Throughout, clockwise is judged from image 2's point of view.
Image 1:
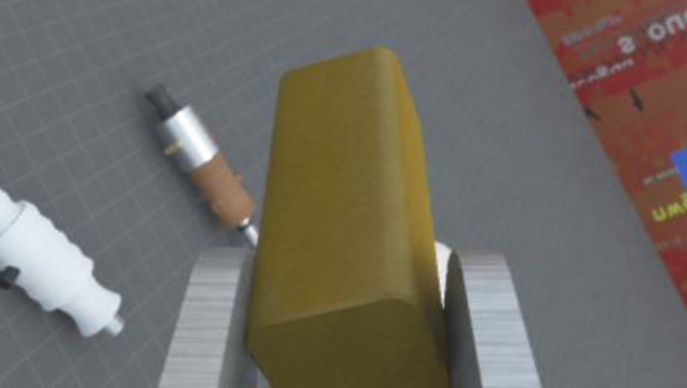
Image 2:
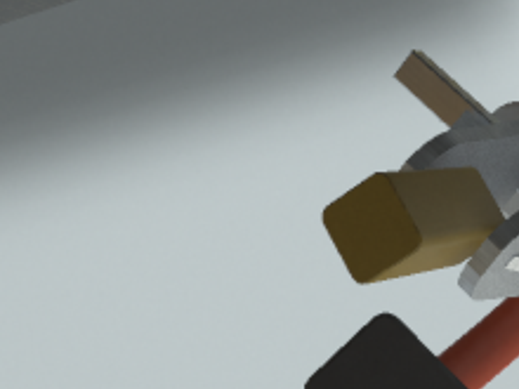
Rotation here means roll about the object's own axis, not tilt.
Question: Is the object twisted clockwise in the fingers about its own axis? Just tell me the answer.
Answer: yes

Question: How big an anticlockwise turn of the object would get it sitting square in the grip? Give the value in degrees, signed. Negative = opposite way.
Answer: +18
